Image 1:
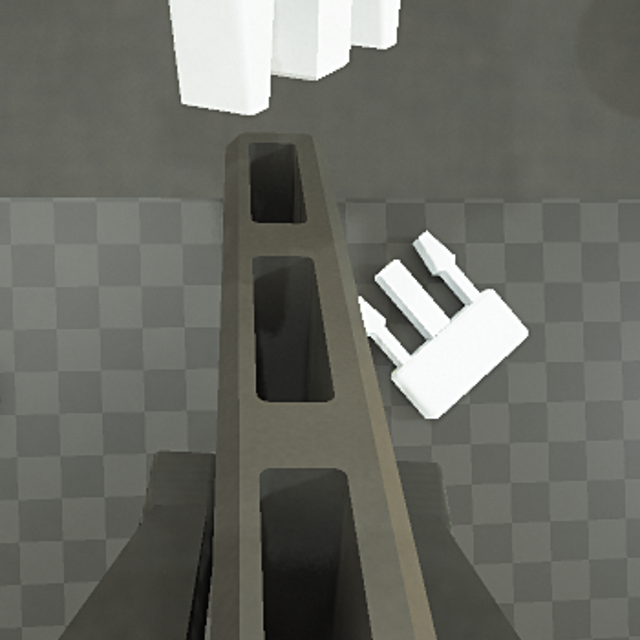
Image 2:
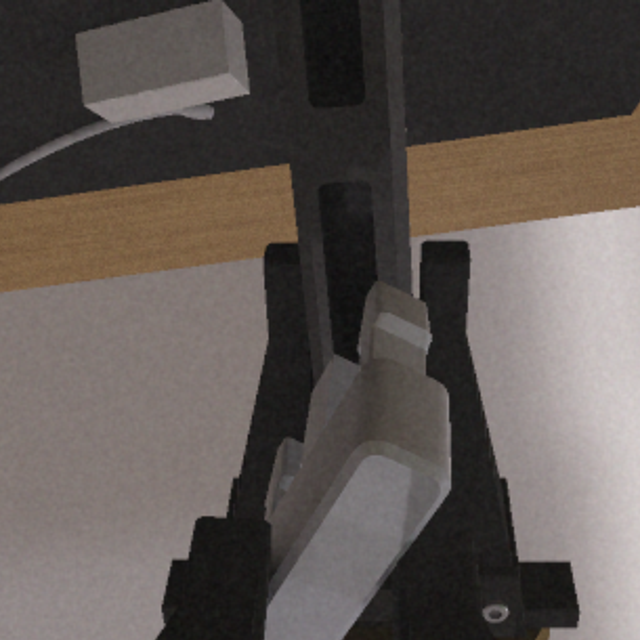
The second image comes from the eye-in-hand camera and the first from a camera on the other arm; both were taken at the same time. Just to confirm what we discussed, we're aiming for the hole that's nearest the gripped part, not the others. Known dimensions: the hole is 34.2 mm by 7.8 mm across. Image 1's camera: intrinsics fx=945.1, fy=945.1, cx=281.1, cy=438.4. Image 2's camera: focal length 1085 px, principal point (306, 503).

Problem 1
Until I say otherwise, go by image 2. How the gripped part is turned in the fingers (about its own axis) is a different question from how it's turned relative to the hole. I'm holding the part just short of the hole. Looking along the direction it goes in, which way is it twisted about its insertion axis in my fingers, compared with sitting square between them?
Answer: Clockwise

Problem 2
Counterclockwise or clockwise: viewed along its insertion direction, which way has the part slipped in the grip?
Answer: It has slipped clockwise in the grip.

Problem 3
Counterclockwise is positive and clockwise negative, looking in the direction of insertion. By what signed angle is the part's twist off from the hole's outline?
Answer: -31.4°

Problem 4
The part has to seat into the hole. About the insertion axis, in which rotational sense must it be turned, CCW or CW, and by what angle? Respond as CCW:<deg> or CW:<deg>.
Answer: CCW:31.4

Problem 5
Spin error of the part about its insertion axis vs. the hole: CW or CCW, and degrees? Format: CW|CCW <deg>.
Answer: CW 31.4

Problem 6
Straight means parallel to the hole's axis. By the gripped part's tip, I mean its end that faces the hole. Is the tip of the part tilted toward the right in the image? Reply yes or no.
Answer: yes
